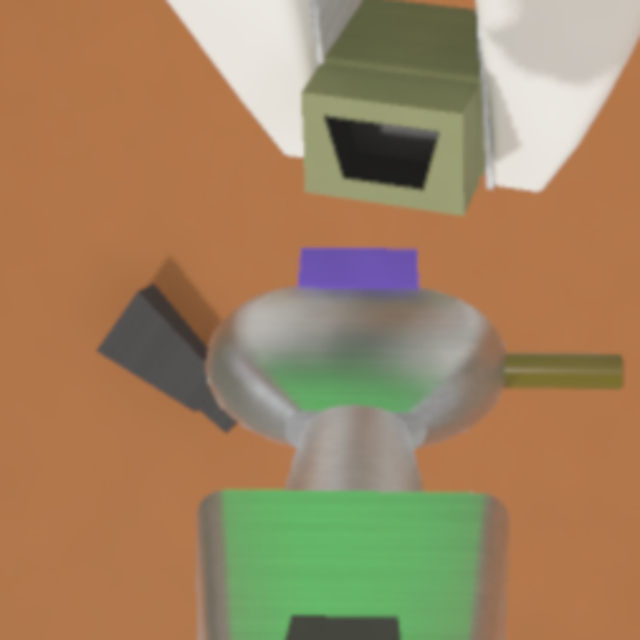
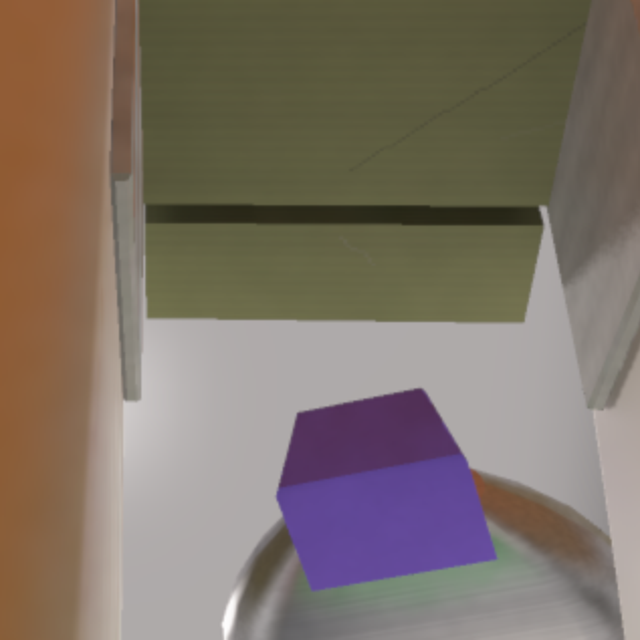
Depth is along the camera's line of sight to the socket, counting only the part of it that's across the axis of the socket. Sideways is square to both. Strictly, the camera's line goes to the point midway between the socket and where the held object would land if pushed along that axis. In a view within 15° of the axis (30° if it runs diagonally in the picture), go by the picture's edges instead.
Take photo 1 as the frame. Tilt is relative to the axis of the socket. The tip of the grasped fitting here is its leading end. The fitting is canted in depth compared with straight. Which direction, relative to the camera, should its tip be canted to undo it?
Toward the camera
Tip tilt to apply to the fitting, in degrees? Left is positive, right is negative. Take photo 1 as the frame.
-11.0°
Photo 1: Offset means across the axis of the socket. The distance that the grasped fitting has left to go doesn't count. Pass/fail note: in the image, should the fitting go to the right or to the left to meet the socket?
To the left
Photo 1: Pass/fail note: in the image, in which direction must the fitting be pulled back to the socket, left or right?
Left
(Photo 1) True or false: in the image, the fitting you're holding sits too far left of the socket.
False
